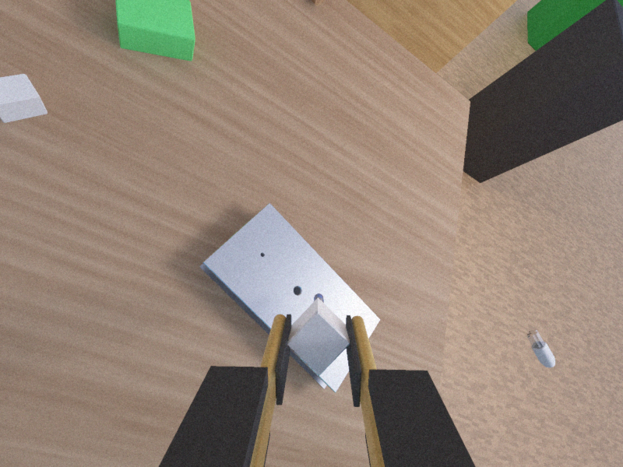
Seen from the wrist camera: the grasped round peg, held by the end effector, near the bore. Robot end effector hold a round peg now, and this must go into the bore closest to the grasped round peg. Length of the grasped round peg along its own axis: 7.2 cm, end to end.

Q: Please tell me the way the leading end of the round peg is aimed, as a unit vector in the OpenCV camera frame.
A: [0.03, 0.00, 1.00]
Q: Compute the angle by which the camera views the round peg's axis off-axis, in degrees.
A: 11.7
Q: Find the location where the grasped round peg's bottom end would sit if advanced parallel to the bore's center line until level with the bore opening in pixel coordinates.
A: (293, 302)
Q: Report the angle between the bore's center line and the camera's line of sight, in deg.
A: 24.5
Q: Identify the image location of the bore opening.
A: (297, 290)
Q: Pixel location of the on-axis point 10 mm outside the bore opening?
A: (303, 289)
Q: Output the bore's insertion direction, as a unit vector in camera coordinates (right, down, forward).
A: [-0.44, 0.26, 0.86]
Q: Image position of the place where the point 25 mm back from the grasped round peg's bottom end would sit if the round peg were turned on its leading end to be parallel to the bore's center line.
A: (342, 294)
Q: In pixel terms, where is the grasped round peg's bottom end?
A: (318, 298)
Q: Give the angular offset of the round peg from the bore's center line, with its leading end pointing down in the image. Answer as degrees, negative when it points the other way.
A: -10.3
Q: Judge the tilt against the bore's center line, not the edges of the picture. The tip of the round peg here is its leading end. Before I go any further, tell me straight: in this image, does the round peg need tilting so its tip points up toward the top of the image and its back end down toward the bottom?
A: No
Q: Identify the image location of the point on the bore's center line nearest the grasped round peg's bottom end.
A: (322, 284)
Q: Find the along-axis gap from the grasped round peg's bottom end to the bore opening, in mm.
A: 36
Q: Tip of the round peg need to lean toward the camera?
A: Yes
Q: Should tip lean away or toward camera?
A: toward
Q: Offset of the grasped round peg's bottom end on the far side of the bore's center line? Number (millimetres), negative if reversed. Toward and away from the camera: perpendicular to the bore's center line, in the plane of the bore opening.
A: -4
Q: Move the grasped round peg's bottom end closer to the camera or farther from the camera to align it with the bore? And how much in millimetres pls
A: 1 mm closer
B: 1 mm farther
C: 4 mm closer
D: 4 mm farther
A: D
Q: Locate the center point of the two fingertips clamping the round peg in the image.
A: (318, 328)
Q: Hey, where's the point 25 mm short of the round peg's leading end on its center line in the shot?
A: (318, 309)
